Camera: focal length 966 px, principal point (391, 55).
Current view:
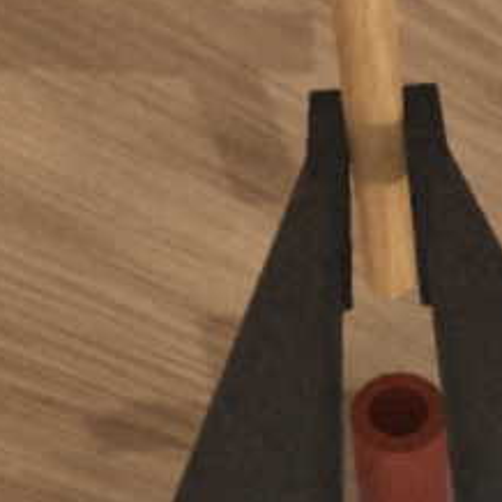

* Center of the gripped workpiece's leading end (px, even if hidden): (391, 280)
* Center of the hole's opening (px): (398, 411)
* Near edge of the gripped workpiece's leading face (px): (392, 296)
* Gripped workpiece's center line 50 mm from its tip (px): (373, 108)
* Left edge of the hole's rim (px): (368, 413)
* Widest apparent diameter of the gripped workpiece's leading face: 37 px
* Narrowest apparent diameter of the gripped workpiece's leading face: 31 px
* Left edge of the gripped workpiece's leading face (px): (372, 282)
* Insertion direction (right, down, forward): [0.04, 0.85, 0.52]
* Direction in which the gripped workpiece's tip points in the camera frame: [0.06, 0.75, 0.66]
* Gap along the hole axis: 34.7 mm
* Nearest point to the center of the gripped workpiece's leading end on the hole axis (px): (391, 299)
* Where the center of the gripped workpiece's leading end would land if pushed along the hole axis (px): (397, 392)
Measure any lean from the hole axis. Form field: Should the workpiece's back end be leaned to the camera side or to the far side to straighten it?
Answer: The back end should be leaned 9° to the far side.
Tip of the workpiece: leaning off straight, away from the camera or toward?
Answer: Away
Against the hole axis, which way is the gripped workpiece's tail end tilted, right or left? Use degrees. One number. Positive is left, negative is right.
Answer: +2
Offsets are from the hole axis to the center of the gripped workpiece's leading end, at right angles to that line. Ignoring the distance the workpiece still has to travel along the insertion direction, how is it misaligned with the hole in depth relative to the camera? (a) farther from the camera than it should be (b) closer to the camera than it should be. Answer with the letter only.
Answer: a
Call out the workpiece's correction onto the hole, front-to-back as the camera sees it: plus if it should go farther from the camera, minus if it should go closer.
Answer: -5.1 mm
